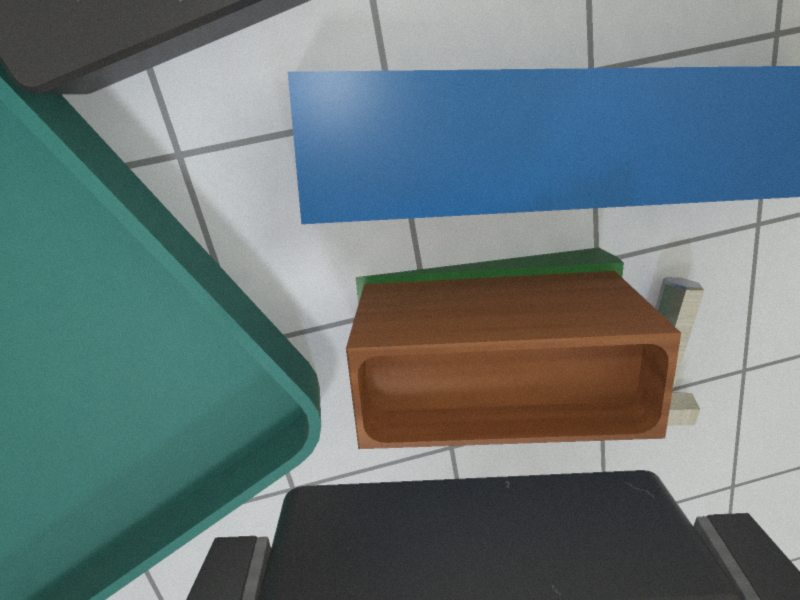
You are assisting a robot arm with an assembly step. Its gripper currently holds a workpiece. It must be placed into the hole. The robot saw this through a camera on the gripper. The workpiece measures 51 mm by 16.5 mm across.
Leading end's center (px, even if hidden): (471,519)
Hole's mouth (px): (510,395)
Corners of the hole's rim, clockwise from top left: (355,357), (671,342), (658,433), (365,443)
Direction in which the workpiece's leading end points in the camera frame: [-0.02, -0.38, 0.93]
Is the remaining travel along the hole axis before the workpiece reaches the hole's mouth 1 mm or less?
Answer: No
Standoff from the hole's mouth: 22 mm
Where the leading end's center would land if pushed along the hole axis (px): (459,425)
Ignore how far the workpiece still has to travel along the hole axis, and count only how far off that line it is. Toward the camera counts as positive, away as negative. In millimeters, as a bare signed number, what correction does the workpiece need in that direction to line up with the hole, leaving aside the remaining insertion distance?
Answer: 4
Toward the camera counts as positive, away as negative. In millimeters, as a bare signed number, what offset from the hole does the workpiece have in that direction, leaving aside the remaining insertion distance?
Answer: -4
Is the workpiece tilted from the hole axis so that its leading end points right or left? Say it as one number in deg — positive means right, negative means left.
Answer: -3
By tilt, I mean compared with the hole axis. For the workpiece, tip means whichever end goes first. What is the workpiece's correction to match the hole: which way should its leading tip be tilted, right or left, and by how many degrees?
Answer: Right, 3 degrees
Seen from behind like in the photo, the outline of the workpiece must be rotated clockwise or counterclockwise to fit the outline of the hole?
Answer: counterclockwise
